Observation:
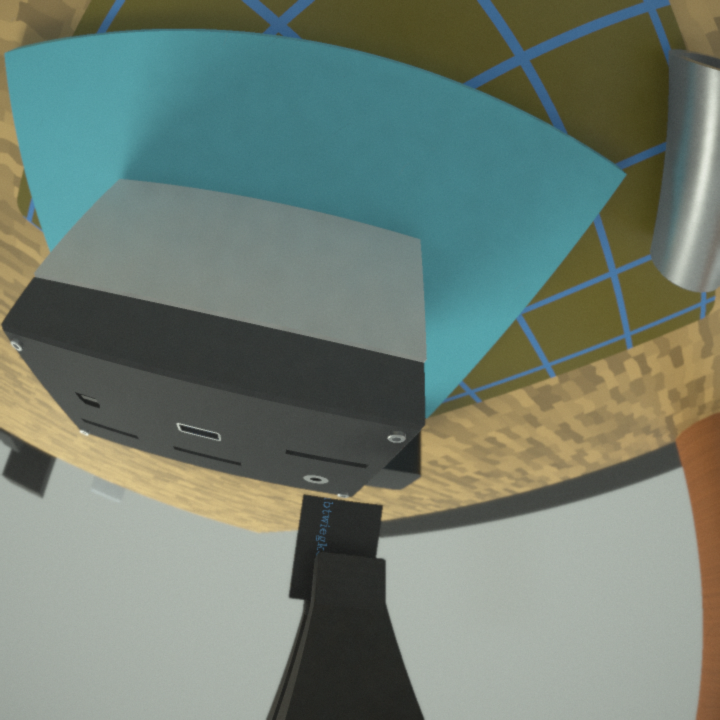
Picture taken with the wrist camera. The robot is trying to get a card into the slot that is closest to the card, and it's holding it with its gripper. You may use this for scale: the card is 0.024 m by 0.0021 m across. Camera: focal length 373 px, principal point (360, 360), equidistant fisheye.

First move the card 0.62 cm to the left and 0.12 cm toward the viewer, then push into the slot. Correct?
Not yet. Swing the card's tail end 15 deg toward the viewer, pivoting on its leading end. Then make that move, and push it straight in.
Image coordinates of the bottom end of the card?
(343, 500)
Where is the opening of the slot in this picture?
(327, 459)
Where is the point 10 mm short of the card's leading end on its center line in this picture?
(339, 532)
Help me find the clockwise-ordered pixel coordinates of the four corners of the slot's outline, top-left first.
(286, 449), (369, 464), (365, 468), (285, 453)
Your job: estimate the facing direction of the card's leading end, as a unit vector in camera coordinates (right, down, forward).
[0.13, -0.92, 0.36]
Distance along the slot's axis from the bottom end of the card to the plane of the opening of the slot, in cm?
1.18 cm
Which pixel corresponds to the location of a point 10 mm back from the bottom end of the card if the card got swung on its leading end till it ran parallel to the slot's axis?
(340, 532)
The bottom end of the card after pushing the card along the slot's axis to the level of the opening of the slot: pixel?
(347, 463)
